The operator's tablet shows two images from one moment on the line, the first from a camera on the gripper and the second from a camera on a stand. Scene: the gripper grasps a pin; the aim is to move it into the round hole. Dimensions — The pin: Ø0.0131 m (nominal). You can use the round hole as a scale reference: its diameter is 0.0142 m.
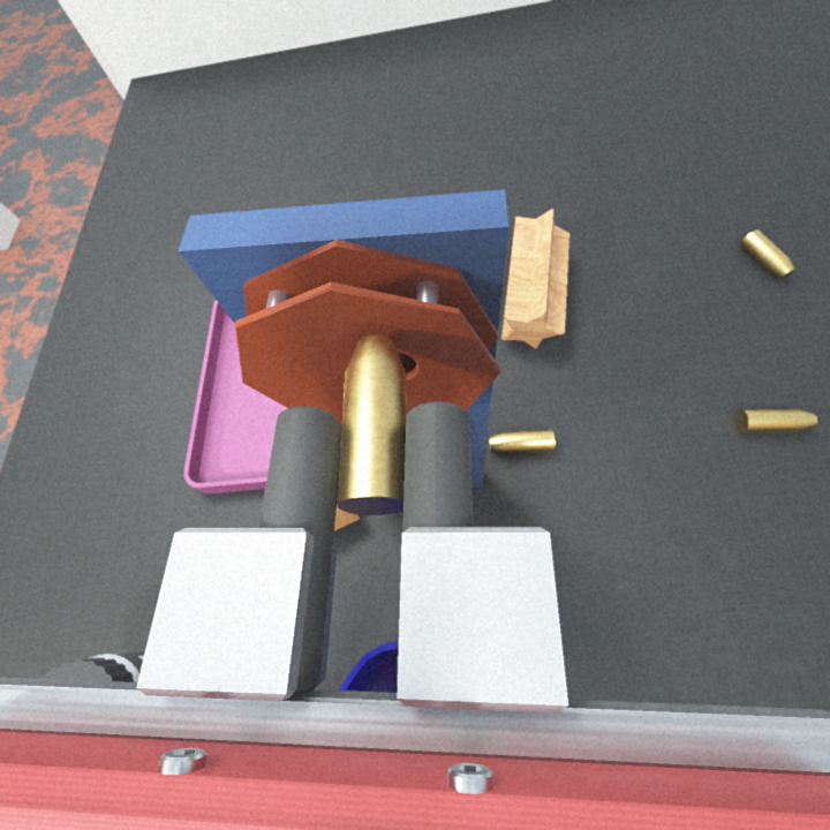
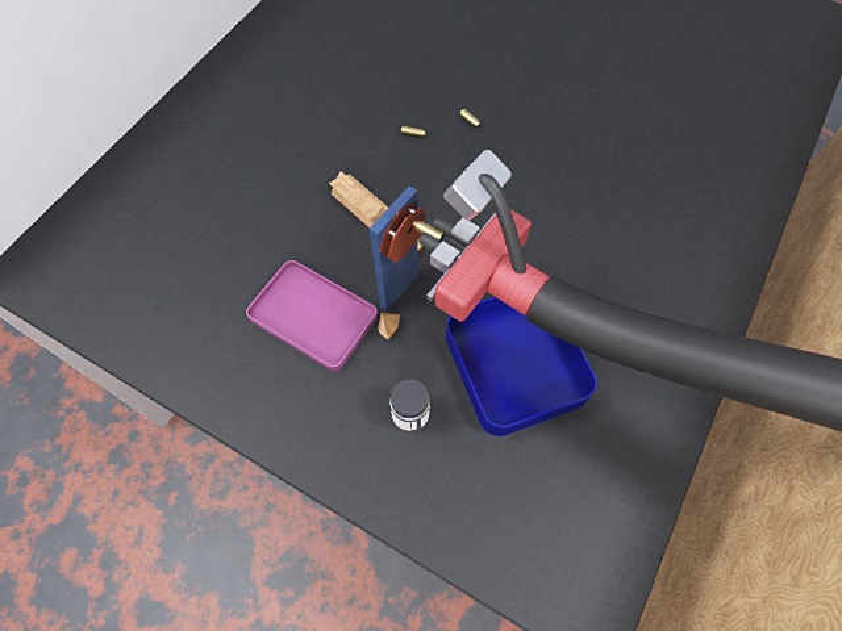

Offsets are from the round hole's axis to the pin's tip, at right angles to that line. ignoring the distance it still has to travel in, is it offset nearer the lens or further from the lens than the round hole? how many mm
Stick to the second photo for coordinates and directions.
nearer the lens, 13.4 mm
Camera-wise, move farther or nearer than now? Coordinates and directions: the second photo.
Farther
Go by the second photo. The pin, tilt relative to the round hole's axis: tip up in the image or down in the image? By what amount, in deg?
Down, 3 degrees
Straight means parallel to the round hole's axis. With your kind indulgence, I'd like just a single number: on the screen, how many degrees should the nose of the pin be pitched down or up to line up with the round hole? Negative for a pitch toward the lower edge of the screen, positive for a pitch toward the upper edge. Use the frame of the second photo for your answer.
+3°
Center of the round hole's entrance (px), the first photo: (389, 367)
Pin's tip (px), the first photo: (376, 346)
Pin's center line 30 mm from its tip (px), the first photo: (373, 474)
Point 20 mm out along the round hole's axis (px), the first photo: (385, 440)
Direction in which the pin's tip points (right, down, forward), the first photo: [-0.02, -0.89, 0.46]
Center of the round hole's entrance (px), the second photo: (411, 229)
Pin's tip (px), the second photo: (413, 223)
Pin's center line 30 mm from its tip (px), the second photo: (436, 235)
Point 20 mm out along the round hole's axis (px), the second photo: (426, 238)
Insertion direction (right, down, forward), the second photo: [-0.80, -0.53, 0.26]
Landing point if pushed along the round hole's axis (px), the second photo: (411, 221)
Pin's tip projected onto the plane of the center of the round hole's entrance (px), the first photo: (377, 332)
